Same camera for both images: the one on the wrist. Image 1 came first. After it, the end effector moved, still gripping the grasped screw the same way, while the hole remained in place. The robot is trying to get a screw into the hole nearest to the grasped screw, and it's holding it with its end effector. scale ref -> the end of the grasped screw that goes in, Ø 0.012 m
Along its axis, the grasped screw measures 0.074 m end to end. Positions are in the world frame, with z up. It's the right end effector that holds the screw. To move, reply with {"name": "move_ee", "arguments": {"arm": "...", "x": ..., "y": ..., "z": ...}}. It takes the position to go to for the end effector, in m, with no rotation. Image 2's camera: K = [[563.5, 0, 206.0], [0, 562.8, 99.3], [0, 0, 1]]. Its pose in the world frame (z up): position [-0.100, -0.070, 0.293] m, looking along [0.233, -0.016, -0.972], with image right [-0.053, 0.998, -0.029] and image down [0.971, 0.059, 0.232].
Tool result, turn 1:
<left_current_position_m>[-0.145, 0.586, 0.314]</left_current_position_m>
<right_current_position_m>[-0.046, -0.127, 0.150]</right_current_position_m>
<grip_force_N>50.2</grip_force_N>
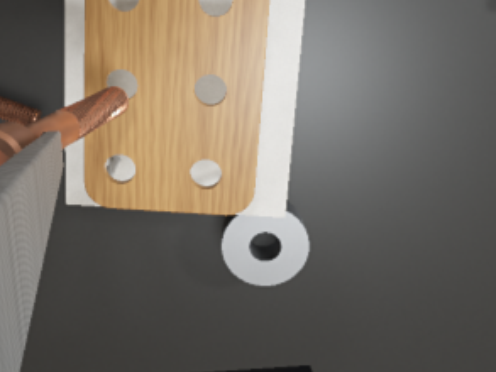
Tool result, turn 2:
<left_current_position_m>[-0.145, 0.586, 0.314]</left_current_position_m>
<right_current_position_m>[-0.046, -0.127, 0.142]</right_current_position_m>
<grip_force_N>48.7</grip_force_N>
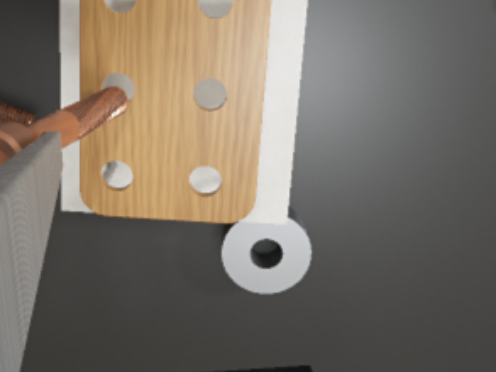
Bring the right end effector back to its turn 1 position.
{"name": "move_ee", "arguments": {"arm": "right", "x": -0.046, "y": -0.127, "z": 0.150}}
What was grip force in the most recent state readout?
48.7 N
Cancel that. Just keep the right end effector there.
{"name": "move_ee", "arguments": {"arm": "right", "x": -0.046, "y": -0.127, "z": 0.142}}
